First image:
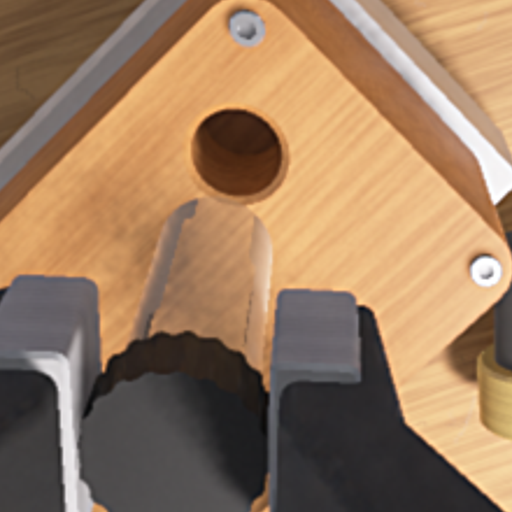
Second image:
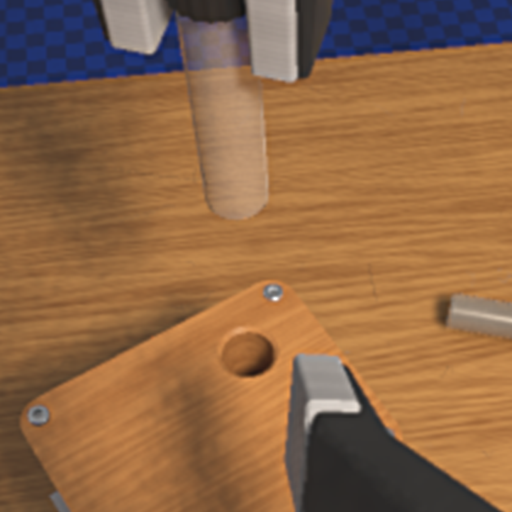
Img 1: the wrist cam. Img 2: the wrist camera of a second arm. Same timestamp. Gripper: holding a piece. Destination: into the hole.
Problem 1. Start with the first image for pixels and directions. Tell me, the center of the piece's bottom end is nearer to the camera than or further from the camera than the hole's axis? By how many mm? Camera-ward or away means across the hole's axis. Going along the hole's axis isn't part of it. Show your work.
The first image: tip at [216, 247], hole at [236, 154]
The second image: tip at [237, 197], hole at [247, 351]
Let g be the gap along the axis, d the offset away from the first image's camera, and s the offset to the right in the first image
s ≈ -0.1 mm
In the first image it looks 11.7 mm out along the axis: 0.27 g + 0.96 d = 11.7
In the second image it looks 32.8 mm out along the axis: 0.54 g - 0.71 d - 0.45 s = 32.8
Solving: g = 56.0 mm, d = -3.6 mm
Answer: 3.6 mm nearer
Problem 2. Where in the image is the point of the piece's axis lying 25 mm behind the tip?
[202, 320]
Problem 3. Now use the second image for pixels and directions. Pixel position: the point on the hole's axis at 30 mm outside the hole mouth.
[239, 283]
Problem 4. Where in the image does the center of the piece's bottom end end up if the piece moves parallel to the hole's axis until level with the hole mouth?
[253, 341]
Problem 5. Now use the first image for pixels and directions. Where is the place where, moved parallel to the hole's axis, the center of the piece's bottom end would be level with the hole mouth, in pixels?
[239, 134]
